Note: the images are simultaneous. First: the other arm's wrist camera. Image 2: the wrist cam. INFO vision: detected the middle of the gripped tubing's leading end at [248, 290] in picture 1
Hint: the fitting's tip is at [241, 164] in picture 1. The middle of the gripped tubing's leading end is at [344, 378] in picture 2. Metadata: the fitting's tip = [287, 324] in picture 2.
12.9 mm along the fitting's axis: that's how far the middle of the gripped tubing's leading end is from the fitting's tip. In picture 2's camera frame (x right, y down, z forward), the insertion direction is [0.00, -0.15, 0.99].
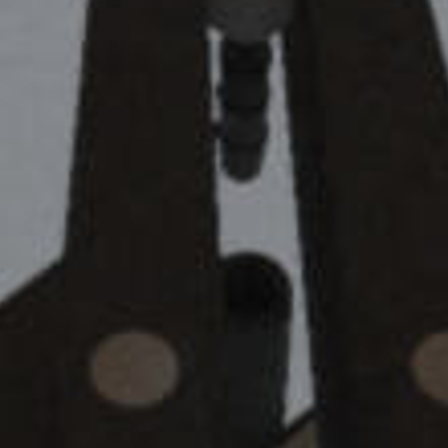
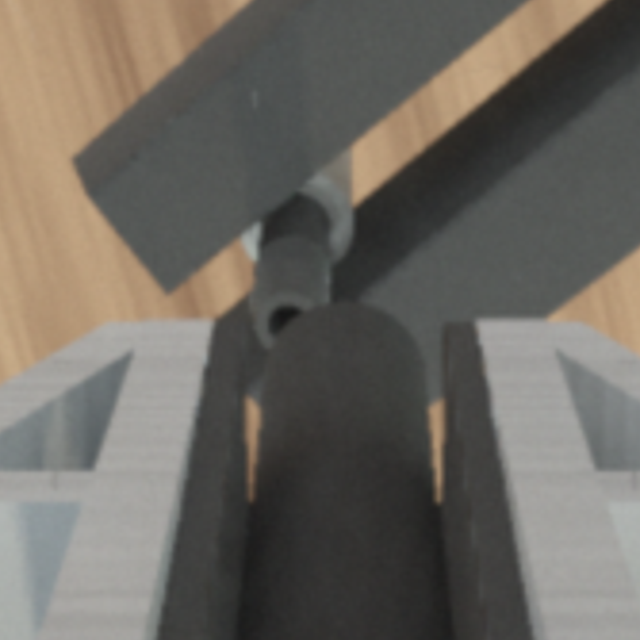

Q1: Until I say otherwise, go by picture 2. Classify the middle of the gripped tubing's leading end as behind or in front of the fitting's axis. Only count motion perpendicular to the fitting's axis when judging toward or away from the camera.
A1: In front
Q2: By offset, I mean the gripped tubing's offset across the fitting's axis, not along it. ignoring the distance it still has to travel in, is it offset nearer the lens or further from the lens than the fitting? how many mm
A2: nearer the lens, 1 mm
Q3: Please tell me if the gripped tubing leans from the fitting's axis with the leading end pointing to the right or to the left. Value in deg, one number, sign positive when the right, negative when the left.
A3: 0
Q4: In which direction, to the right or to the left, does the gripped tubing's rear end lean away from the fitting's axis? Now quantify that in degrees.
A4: 0°
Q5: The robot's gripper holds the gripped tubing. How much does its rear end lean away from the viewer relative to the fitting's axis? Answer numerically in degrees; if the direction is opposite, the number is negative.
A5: 0
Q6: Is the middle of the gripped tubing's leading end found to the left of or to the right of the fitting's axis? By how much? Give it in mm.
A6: Right, 3 mm
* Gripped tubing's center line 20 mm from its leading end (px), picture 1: [243, 415]
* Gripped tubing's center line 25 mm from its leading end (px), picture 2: [344, 601]
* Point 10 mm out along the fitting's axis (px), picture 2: [282, 386]
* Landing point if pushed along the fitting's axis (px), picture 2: [344, 298]
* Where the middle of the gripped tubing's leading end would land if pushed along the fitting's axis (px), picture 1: [252, 199]
